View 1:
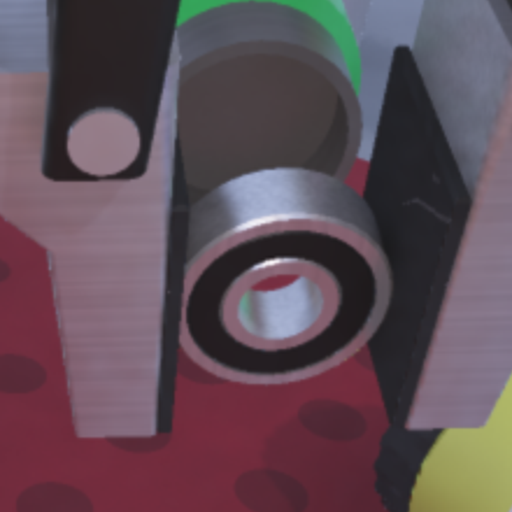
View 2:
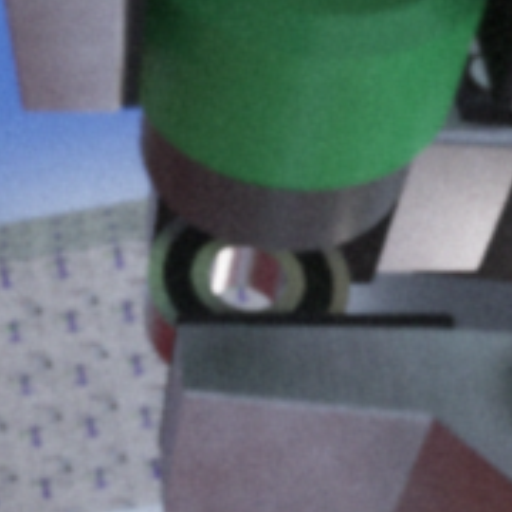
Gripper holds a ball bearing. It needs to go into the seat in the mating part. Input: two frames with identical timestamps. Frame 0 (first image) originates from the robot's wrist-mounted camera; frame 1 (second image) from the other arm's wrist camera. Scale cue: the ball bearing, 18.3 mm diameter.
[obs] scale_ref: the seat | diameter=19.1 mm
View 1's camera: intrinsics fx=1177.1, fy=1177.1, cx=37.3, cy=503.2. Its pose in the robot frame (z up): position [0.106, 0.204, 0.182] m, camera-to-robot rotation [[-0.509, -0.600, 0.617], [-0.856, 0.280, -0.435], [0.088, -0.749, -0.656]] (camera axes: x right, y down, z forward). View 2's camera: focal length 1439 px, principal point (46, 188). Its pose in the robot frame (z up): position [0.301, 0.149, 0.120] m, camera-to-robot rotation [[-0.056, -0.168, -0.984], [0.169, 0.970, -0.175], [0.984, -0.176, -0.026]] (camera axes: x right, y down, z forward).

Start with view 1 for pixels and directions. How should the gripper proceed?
It's lined up and straight, so push it straight in.
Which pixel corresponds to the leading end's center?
(270, 260)
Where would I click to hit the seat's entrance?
(247, 146)
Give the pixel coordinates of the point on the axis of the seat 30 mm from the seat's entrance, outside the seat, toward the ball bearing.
(293, 361)
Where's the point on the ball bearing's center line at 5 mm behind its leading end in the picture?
(278, 297)
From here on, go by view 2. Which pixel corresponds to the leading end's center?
(248, 277)
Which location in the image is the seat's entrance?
(271, 146)
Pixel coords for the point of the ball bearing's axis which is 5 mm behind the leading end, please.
(241, 309)
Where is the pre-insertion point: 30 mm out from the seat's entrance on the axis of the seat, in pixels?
(229, 352)
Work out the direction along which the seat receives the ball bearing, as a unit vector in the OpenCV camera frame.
[0.02, -0.64, -0.76]
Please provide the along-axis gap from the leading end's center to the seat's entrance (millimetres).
18
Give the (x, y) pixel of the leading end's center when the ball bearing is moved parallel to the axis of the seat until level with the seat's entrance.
(275, 147)
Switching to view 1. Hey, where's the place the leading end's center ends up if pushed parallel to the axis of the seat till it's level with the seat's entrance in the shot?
(246, 144)
